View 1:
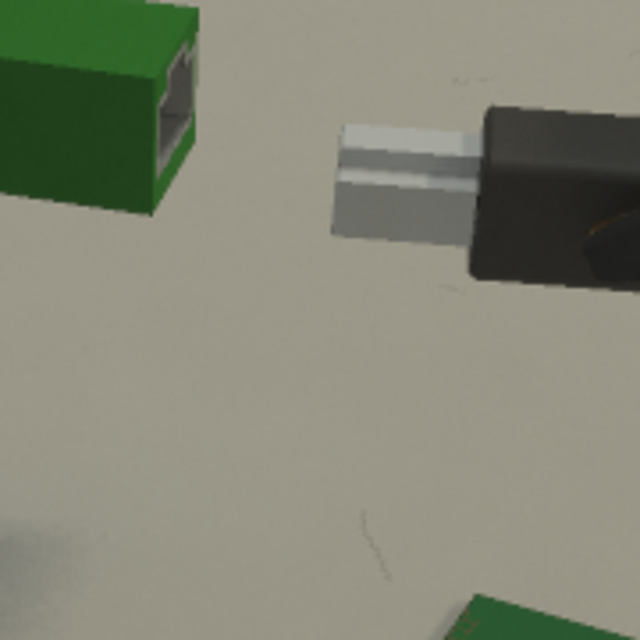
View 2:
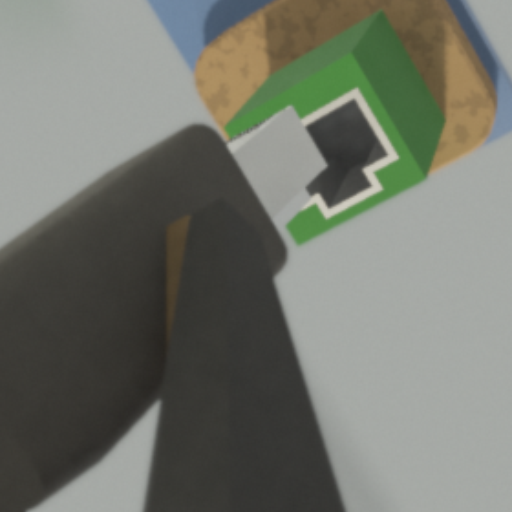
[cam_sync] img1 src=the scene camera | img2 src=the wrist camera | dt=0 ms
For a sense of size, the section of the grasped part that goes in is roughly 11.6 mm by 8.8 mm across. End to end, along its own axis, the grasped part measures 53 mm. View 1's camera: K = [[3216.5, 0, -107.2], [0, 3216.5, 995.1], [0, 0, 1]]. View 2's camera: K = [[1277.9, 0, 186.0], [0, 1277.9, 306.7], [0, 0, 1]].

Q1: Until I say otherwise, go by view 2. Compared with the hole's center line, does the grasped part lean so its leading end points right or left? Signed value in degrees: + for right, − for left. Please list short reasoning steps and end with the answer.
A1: Leading end at (263, 159)
30 mm back along its center line: (109, 291)
If it were straight, that would be at (178, 275)
The difference has a component of 72.3 px left
At about 12.47 px/mm, that's 72.3 / 12.47 = 5.8 mm
Its rear end leans asin(5.8 / 30) = 11° that way, so its leading end points right
Answer: 11
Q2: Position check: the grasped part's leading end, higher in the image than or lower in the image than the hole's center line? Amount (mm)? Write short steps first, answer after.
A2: Leading end at (263, 159), hole at (323, 153)
Gap along the axis ≈ 18.1 mm
Pushed straight in, it lands at (299, 110)
Its miss has a component of 40.6 px up in the image
Scale that way ≈ 8.85 px/mm
Offset = 40.6 / 8.85 = 4.6 mm
Answer: higher, 4.6 mm
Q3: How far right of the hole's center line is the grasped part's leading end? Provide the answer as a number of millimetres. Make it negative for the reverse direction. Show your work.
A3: Leading end at (263, 159), hole at (323, 153)
Gap along the axis ≈ 18.1 mm
Pushed straight in, it lands at (299, 110)
Its miss has a component of 26.2 px left
Scale that way ≈ 9.05 px/mm
Offset = 26.2 / 9.05 = 2.9 mm
Answer: -2.9
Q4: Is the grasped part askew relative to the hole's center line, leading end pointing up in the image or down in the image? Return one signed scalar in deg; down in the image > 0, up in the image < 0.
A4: -4
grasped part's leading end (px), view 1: (336, 181)
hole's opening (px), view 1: (175, 111)
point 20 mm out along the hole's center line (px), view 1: (357, 137)
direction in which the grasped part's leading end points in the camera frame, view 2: [0.45, -0.44, 0.78]
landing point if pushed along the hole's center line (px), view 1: (173, 158)
